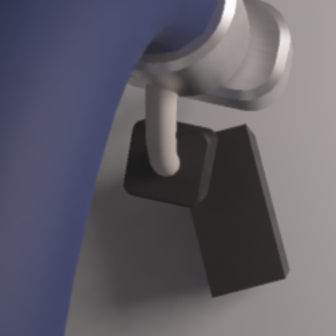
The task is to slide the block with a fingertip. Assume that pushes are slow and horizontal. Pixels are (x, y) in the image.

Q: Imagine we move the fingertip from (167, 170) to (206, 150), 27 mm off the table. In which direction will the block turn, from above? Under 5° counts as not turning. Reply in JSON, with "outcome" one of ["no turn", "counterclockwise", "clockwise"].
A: {"outcome": "clockwise"}
